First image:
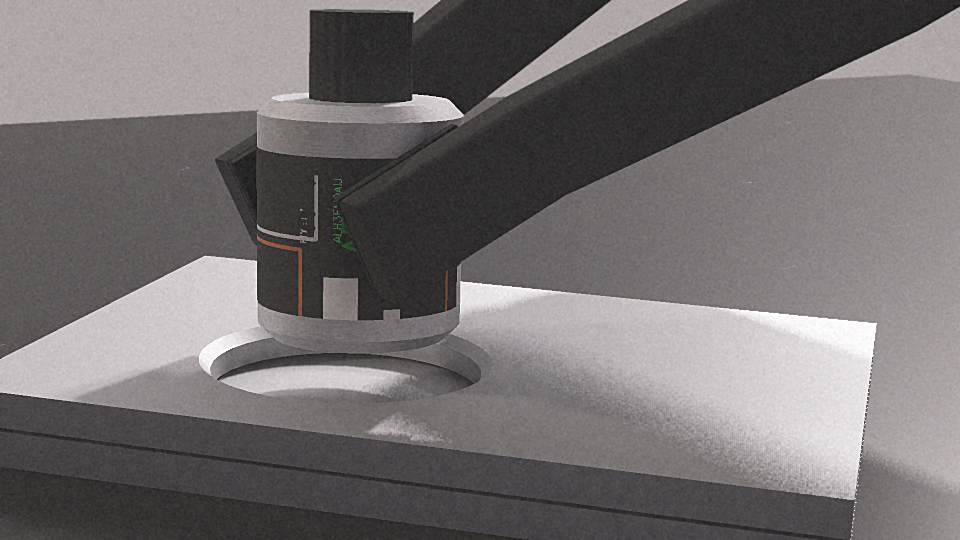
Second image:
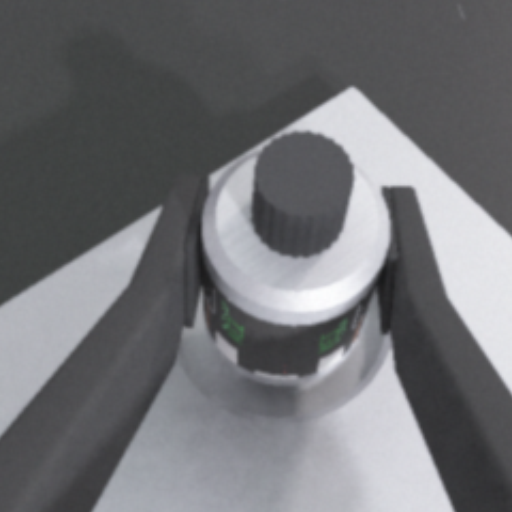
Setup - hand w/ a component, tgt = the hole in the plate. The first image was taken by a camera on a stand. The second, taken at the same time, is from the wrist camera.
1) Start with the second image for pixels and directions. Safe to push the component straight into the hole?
No. Swing the component's rear end 3° left, pivoting on its lower end. Then push it straight in.
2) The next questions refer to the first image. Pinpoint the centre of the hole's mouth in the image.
[346, 358]
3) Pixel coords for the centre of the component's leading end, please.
[358, 333]
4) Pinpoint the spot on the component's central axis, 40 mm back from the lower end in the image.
[361, 48]
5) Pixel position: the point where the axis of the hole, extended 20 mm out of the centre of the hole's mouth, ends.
[349, 219]
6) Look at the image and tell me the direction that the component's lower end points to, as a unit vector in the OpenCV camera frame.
[-0.02, 0.98, 0.17]
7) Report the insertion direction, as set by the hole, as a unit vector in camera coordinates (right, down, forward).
[-0.04, 0.97, 0.23]
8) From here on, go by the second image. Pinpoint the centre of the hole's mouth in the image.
[284, 307]
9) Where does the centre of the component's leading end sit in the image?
[283, 308]
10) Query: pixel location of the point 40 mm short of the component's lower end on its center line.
[302, 191]
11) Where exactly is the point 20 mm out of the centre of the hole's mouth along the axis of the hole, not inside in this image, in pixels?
[285, 253]
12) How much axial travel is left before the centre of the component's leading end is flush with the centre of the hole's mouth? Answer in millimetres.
3 mm
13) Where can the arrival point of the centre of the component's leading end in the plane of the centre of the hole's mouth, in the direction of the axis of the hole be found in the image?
[283, 317]
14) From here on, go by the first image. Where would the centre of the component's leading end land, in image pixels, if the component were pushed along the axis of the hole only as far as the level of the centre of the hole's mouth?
[358, 356]
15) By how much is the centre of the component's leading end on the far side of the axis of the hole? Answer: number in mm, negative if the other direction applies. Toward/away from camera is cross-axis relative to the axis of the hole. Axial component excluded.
1
